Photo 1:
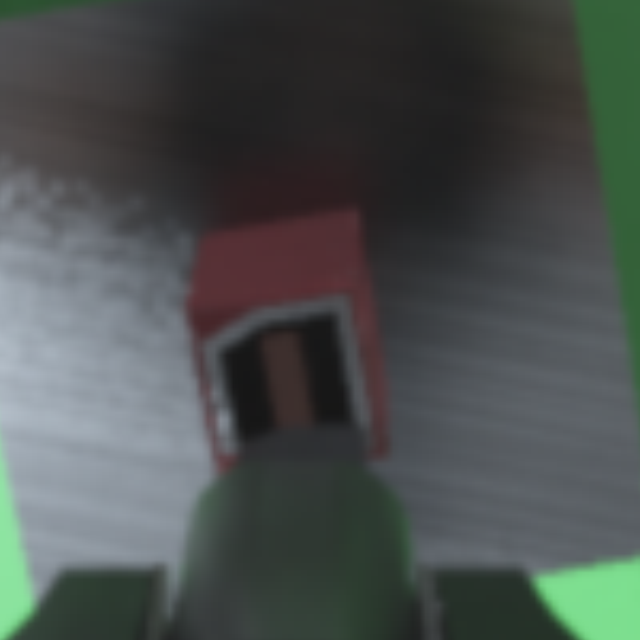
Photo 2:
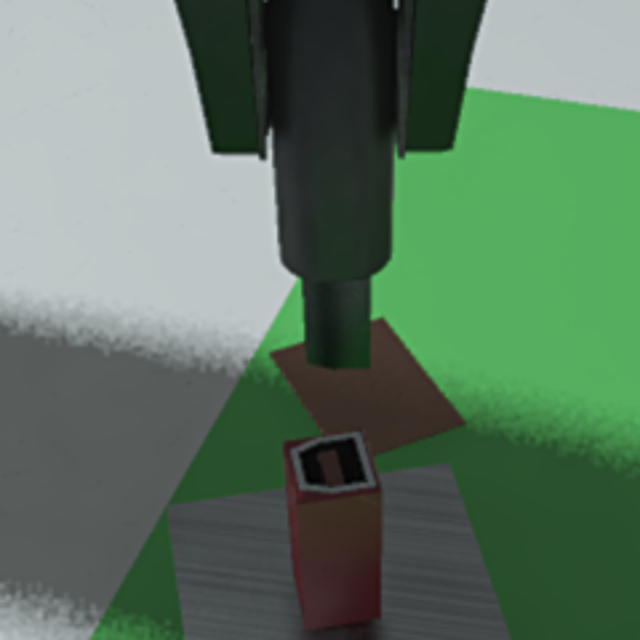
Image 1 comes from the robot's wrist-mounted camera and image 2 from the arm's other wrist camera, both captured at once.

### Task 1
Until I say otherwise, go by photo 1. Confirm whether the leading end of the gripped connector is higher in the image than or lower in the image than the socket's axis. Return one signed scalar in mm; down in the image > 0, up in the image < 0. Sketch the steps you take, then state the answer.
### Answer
Tip at (301, 493), socket at (287, 386)
Gap along the axis ≈ 19.1 mm
Pushed straight in, it lands at (306, 412)
Its miss has a component of 26.6 px down in the image
Scale that way ≈ 15.49 px/mm
Offset = 26.6 / 15.49 = 1.7 mm
Answer: 1.7
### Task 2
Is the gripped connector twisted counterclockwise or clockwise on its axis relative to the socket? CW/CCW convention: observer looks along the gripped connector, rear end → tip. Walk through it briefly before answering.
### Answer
Across its tip, its midline runs from (237, 493) to (366, 493)
Matched to the socket, that would run from (238, 504) to (365, 482)
So it's rolled about 10° clockwise
Answer: clockwise
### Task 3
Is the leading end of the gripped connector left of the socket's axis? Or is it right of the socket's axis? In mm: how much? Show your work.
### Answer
Tip at (301, 493), socket at (287, 386)
Gap along the axis ≈ 19.1 mm
Pushed straight in, it lands at (306, 412)
Its miss has a component of 18.9 px right
Scale that way ≈ 15.93 px/mm
Offset = 18.9 / 15.93 = 1.2 mm
Answer: right, 1.2 mm
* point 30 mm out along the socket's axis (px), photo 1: (276, 516)
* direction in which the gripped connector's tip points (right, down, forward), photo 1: [0.02, -0.27, 0.96]
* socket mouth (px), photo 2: (331, 463)
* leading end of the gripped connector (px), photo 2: (337, 348)
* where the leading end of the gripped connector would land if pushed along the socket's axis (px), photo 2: (340, 473)
